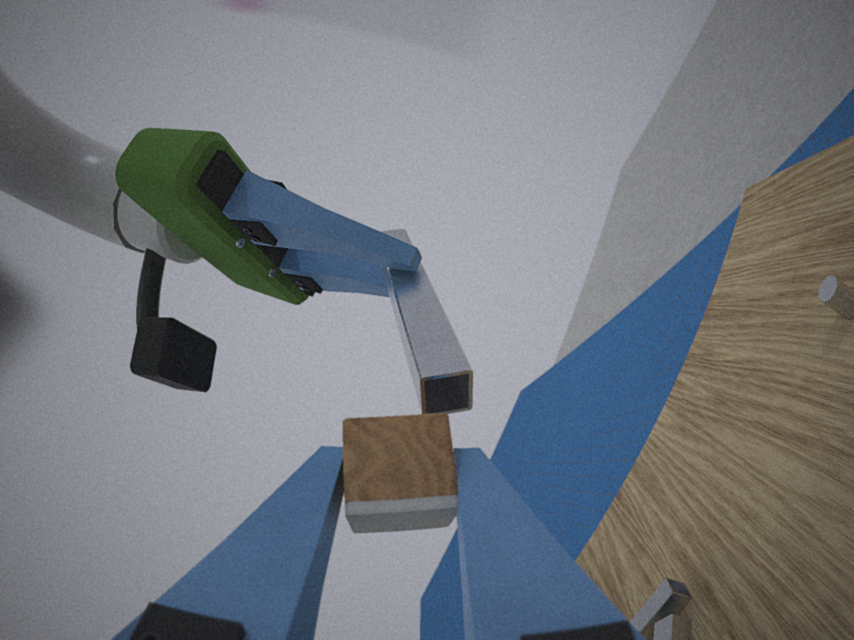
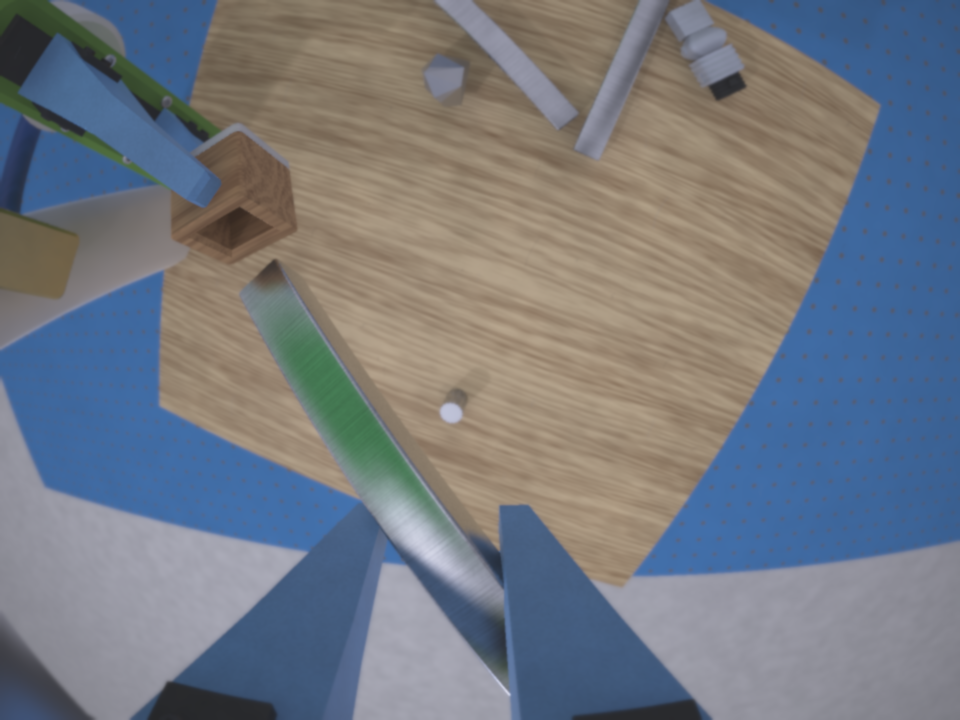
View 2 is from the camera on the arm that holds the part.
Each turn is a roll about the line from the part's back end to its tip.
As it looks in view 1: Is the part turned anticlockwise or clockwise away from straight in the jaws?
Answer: Clockwise
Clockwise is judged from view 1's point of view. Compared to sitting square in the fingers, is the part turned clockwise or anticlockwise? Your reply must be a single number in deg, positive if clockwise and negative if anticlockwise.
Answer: 18
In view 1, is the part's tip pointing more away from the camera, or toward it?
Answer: Toward
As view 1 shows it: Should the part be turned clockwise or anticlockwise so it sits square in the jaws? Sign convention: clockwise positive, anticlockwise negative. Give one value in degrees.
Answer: -18
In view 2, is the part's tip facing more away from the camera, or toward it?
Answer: Away
